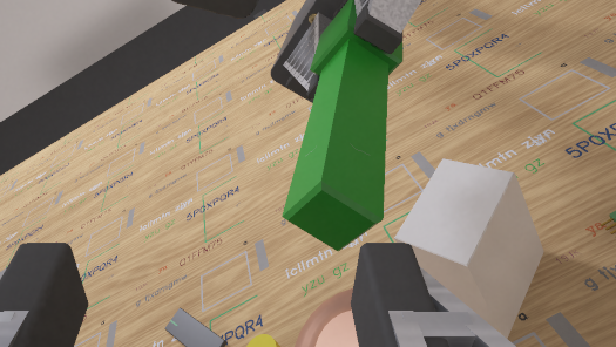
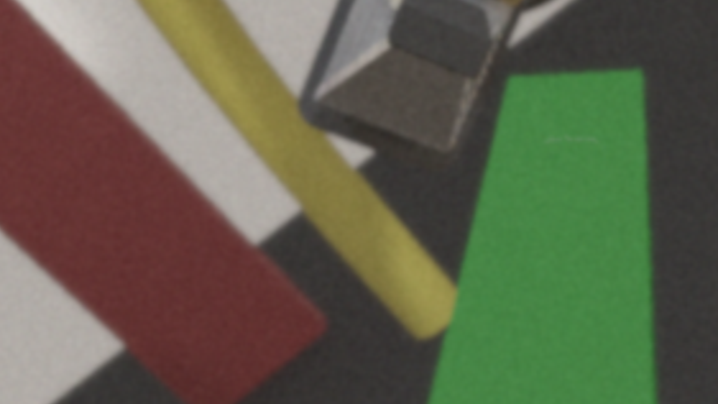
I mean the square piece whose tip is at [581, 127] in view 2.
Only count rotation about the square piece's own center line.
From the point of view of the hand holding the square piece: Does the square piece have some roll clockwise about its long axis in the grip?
No
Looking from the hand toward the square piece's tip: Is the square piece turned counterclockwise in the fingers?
Yes
